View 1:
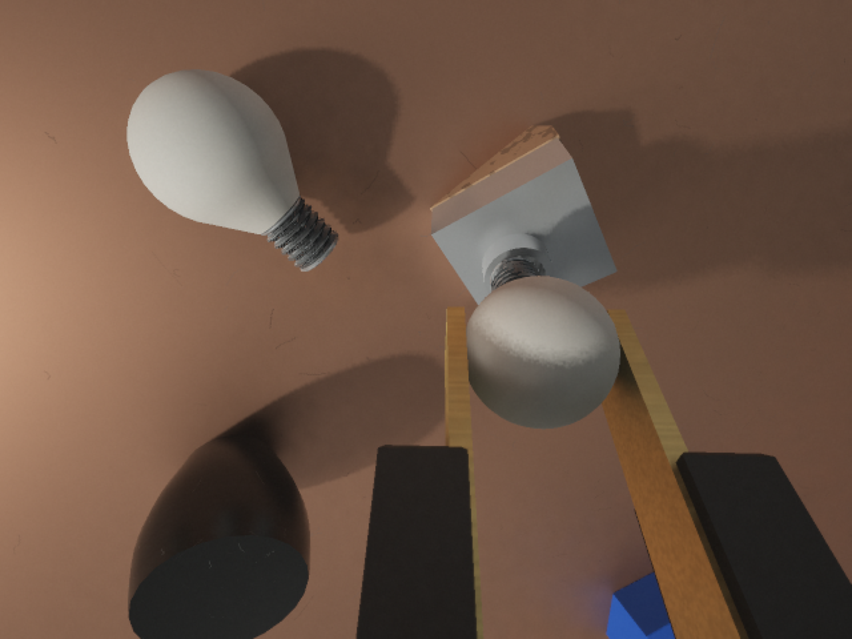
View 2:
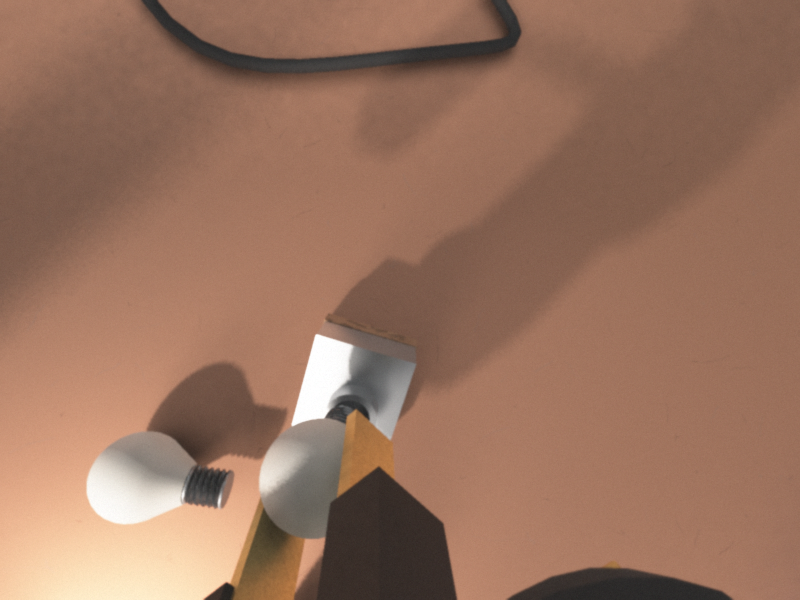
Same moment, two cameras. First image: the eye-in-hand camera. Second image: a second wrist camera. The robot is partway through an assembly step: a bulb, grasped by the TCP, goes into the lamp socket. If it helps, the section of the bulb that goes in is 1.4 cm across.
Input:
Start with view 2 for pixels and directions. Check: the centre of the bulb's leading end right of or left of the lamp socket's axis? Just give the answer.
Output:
Left
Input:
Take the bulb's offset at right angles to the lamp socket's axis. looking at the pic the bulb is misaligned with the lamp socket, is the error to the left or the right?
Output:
to the left
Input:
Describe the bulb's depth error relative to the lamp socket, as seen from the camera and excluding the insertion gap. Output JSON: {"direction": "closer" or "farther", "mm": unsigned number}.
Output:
{"direction": "farther", "mm": 1}
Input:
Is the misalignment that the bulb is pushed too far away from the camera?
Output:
Yes
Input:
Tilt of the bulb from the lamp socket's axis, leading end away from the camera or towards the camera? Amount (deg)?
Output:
Away, 3°
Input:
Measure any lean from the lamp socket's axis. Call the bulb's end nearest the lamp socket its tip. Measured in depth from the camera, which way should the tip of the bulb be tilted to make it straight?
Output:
Toward the camera
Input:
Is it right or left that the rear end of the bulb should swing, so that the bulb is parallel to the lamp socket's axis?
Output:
Right
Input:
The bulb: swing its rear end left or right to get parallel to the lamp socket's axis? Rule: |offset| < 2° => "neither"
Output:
Right
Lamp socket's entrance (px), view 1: (519,278)
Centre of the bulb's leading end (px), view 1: (514,279)
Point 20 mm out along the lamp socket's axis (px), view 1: (531,324)
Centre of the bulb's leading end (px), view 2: (342,422)
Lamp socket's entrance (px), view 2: (350,418)
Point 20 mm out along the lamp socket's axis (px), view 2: (341,451)
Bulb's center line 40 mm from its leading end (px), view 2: (309,492)
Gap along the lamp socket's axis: 3 mm
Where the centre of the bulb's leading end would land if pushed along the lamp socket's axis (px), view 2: (343,418)
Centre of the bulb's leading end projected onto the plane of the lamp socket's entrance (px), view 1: (513,274)
